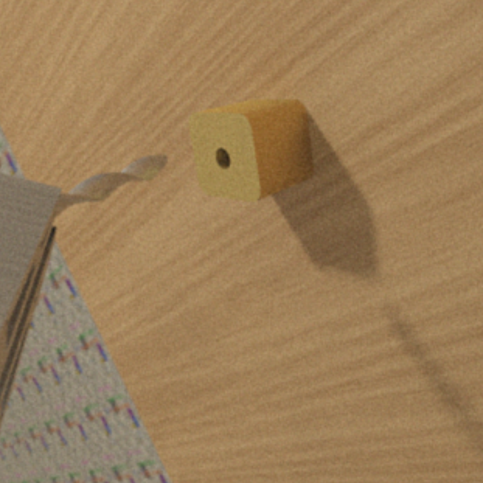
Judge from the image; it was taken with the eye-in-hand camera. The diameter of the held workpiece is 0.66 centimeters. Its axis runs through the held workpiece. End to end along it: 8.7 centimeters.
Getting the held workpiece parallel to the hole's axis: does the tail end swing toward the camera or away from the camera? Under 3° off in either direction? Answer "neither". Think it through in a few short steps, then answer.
If it were straight, the held workpiece would be seen about 57° from end-on
It's seen about 46° from end-on
Its tail end leans 57 - 46 = 11° toward the camera, so its leading end points away from the camera
=> Away
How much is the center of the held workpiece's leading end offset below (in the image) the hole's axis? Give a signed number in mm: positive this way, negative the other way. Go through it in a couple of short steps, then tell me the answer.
Leading end at (161, 162), hole at (222, 158)
Gap along the axis ≈ 20.9 mm
Pushed straight in, it lands at (219, 145)
Its miss has a component of 13.4 px up in the image
Scale that way ≈ 3.27 px/mm
Offset = 13.4 / 3.27 = 4.1 mm
=> -4.1
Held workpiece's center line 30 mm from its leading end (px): (72, 198)
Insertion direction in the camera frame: [0.61, -0.26, 0.75]
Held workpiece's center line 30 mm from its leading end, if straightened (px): (56, 193)
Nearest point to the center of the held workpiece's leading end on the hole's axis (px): (166, 176)
